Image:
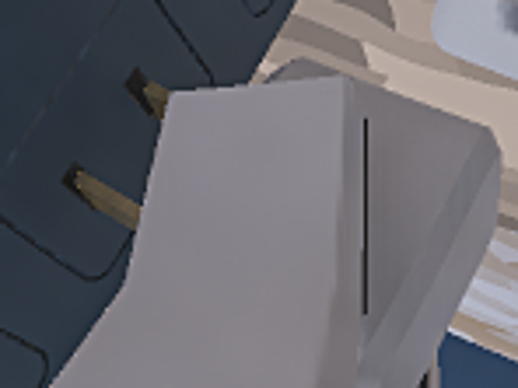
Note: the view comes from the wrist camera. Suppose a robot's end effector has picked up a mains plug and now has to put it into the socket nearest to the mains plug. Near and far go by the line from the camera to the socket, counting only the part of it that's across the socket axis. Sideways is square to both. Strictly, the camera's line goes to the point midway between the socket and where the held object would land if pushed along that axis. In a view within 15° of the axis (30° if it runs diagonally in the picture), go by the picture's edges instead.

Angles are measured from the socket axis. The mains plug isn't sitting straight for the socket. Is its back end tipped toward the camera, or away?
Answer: Away
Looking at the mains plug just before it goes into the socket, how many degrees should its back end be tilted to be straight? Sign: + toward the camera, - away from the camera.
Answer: +7°
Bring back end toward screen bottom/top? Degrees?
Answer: Toward screen top, 4°
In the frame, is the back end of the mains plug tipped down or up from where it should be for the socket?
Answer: down
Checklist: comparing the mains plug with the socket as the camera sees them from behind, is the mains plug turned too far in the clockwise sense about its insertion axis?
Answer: Yes
